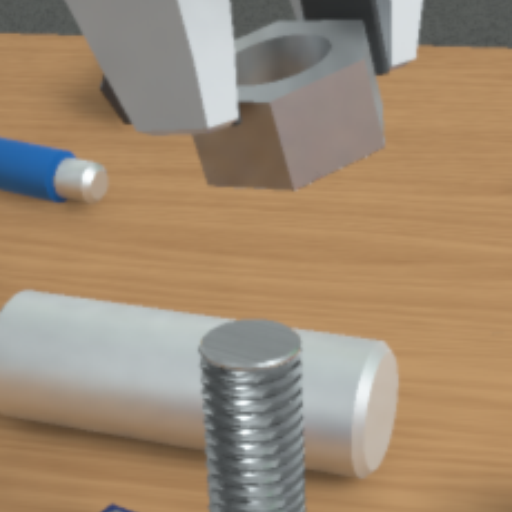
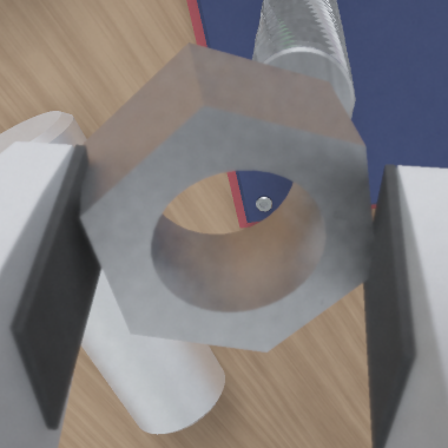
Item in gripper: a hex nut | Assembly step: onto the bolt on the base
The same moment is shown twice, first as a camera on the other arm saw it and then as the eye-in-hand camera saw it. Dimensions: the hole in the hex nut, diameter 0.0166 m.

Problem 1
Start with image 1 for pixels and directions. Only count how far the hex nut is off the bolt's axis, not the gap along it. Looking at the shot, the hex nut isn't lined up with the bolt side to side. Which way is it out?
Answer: Right
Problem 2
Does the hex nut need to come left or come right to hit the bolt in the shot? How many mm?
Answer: Left, 7.8 mm
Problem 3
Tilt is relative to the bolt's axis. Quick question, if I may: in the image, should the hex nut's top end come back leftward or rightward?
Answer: It should come back 13° rightward.
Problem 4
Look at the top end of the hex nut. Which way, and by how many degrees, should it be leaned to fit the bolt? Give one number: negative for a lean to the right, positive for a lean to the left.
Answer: -13°
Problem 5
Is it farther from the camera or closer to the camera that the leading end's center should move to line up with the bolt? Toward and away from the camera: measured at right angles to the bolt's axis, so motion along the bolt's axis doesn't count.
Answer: closer
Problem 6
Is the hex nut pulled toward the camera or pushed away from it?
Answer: pushed
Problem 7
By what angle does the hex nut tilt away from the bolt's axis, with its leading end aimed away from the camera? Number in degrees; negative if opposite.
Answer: +4
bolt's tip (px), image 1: x=250, y=340
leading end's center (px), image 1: x=297, y=145
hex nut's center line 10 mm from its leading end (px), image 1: x=280, y=82
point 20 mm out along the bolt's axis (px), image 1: x=245, y=218
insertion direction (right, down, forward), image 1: [0.03, 0.89, 0.45]
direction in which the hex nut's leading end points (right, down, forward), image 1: [0.25, 0.83, 0.50]
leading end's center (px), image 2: x=221, y=171
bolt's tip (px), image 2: x=300, y=102
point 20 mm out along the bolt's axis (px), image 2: x=300, y=159
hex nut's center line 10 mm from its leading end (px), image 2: x=234, y=224
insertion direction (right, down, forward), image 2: [0.04, -0.55, 0.83]
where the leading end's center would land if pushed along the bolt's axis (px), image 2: x=239, y=84
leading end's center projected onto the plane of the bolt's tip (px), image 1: x=301, y=325
